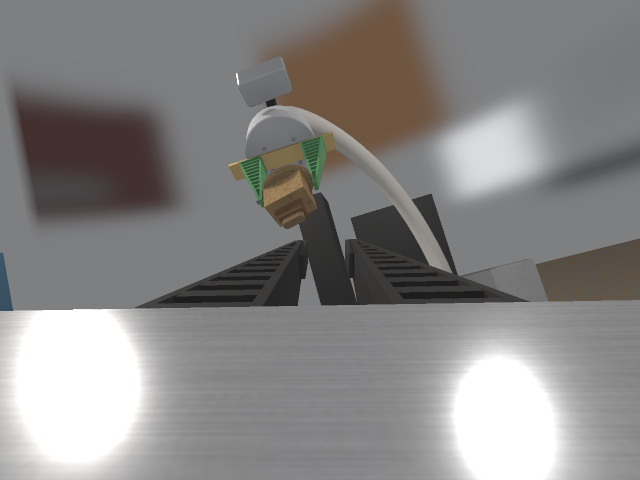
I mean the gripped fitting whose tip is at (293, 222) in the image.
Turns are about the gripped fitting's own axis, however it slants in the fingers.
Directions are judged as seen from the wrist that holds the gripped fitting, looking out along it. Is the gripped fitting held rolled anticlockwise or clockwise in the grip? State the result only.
Clockwise

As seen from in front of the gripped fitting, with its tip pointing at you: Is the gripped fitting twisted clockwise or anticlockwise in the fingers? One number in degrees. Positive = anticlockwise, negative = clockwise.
+12

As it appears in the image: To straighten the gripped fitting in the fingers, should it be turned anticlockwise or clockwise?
Clockwise
